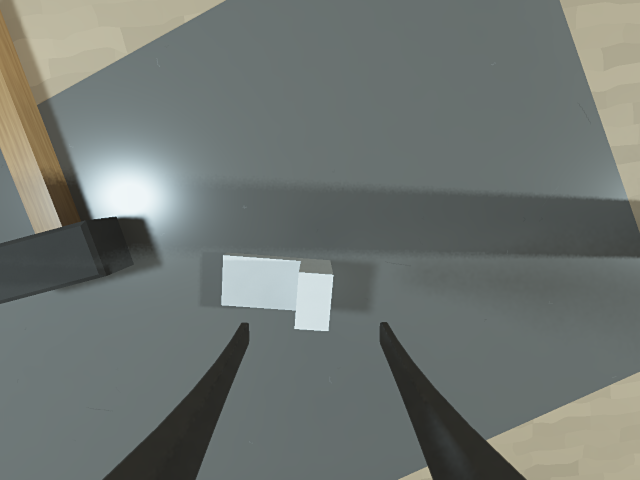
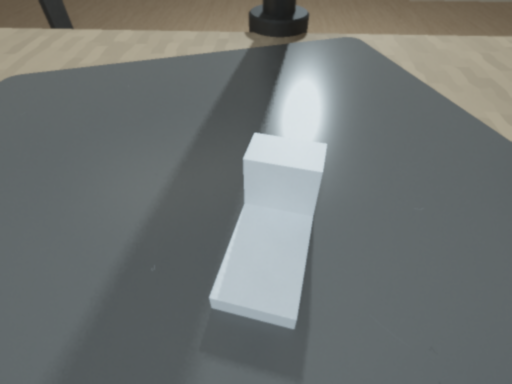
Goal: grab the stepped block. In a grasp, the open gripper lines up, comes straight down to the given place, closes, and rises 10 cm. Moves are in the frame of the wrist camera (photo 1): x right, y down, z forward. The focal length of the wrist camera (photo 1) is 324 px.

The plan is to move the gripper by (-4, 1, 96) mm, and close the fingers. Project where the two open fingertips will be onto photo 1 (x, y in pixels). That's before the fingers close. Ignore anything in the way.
(270, 297) and (350, 297)

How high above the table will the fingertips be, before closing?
38 mm

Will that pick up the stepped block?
Yes.

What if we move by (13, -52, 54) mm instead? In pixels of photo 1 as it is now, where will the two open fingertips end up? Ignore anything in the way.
(287, 225) and (383, 225)

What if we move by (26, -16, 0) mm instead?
(305, 298) and (435, 297)

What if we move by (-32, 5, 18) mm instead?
(196, 332) and (313, 332)

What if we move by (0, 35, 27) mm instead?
(260, 381) and (370, 380)

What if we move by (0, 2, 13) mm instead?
(254, 328) and (374, 328)

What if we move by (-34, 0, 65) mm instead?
(220, 304) and (311, 304)

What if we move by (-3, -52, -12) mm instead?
(236, 218) and (378, 218)

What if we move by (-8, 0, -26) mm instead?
(212, 351) and (370, 350)
